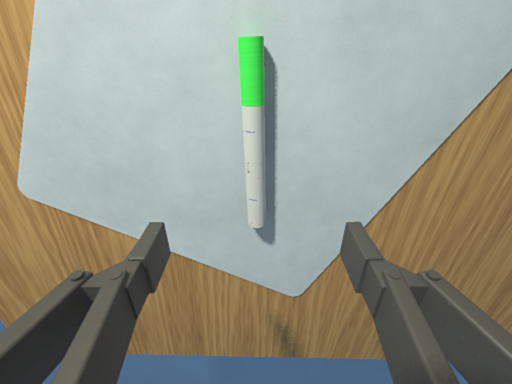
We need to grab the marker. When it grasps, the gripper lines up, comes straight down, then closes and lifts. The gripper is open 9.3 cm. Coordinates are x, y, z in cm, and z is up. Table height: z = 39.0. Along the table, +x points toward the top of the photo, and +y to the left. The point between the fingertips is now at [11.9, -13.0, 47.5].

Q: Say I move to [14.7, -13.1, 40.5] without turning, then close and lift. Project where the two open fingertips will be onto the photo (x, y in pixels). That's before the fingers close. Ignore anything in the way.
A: [191, 144] and [321, 144]

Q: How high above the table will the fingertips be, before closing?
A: 1.5 cm

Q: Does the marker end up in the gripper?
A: No
